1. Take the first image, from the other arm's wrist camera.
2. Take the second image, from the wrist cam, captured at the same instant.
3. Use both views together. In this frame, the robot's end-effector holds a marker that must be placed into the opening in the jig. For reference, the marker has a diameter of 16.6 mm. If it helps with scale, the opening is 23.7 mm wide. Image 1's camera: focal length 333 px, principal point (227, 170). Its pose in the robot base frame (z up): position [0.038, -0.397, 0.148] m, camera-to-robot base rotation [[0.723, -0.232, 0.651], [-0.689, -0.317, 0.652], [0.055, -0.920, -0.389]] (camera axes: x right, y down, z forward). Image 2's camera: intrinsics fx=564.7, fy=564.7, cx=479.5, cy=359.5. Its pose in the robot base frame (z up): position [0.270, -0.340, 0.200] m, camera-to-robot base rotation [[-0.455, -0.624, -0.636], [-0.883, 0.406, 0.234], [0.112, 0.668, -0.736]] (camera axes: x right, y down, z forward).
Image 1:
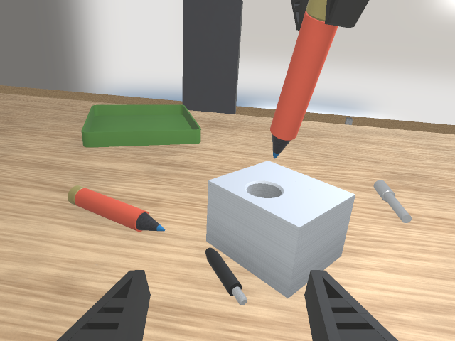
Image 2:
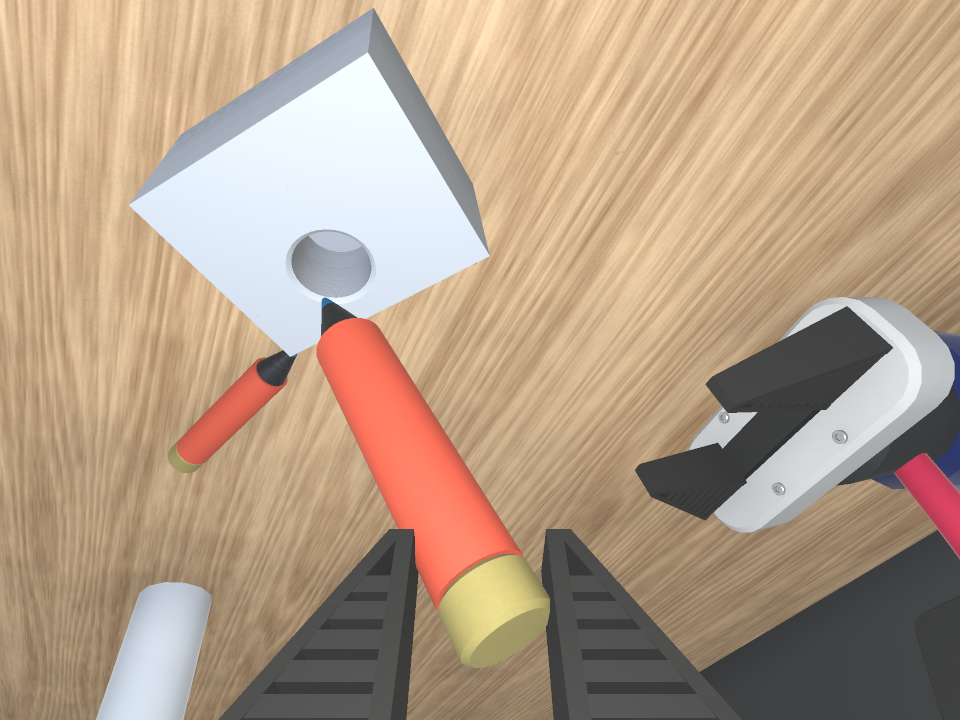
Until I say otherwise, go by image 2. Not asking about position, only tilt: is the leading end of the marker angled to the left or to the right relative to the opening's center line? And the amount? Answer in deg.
21° left

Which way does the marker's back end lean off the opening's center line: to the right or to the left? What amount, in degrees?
21° right

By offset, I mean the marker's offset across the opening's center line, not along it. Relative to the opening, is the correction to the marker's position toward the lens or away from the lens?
Away from the lens

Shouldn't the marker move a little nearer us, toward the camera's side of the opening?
No
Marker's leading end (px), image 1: (274, 157)
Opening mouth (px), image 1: (264, 188)
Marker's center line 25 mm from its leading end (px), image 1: (285, 127)
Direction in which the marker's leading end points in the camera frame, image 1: [-0.15, 0.71, 0.68]
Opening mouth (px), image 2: (331, 268)
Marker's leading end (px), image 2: (324, 300)
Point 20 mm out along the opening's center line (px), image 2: (325, 308)
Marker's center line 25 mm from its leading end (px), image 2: (355, 354)
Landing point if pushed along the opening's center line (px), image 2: (331, 255)
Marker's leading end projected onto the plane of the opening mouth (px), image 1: (270, 188)
